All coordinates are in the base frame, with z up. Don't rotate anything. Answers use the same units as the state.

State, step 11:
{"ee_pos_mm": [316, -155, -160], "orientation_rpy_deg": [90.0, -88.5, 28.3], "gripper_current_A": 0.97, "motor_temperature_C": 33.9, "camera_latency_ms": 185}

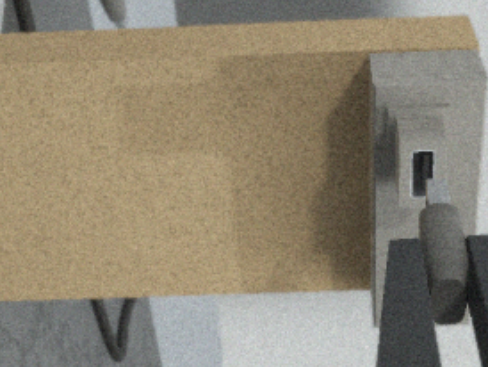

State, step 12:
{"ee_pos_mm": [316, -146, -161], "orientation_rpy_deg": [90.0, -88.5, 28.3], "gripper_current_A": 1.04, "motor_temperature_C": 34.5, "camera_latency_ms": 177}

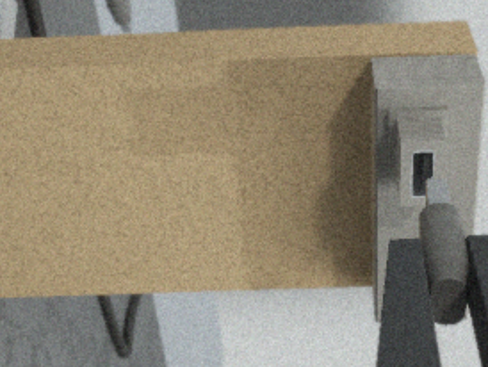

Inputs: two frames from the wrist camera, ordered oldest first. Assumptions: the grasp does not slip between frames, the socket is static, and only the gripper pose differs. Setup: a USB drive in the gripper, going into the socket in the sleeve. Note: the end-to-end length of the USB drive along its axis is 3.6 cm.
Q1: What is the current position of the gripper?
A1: [316, -146, -161]

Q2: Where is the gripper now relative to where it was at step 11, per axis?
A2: [0, 9, -1]
